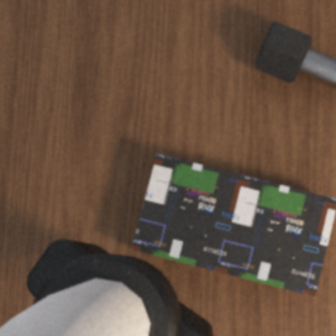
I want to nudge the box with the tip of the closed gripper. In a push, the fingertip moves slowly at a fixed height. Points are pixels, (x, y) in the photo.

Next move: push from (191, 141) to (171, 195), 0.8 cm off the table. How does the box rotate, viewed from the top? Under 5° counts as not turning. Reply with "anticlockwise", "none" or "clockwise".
anticlockwise
